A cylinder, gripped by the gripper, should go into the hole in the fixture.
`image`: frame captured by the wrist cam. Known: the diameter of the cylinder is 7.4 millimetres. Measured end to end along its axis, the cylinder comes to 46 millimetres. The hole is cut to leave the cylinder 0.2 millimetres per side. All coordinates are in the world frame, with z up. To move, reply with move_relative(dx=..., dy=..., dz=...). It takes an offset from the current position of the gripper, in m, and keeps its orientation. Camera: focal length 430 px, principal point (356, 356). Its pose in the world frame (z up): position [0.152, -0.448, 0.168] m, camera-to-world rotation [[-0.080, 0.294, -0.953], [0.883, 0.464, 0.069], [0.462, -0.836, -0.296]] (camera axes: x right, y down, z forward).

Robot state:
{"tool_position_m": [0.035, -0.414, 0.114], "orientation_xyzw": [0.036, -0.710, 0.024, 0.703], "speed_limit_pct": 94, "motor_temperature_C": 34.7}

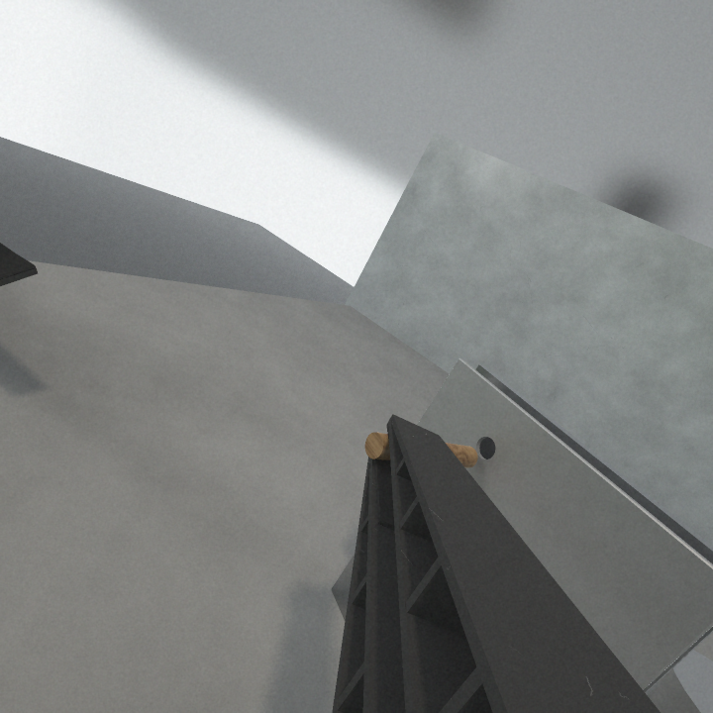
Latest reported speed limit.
94%
